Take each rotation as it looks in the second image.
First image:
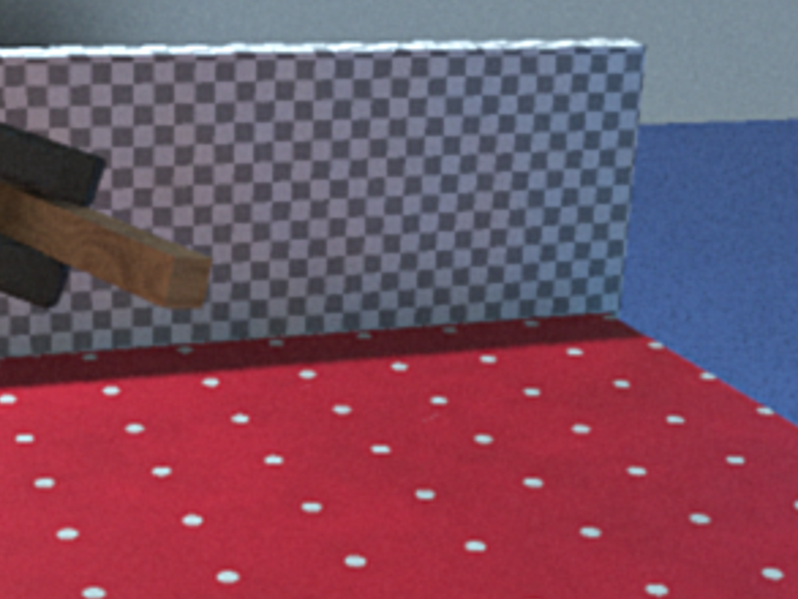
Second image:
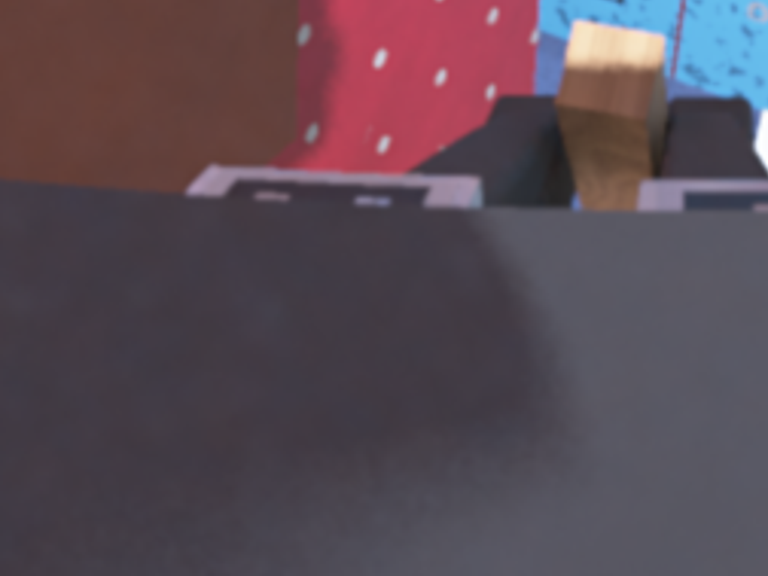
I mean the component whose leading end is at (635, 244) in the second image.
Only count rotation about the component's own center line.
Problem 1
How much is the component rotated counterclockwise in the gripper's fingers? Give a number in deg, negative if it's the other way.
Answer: -10
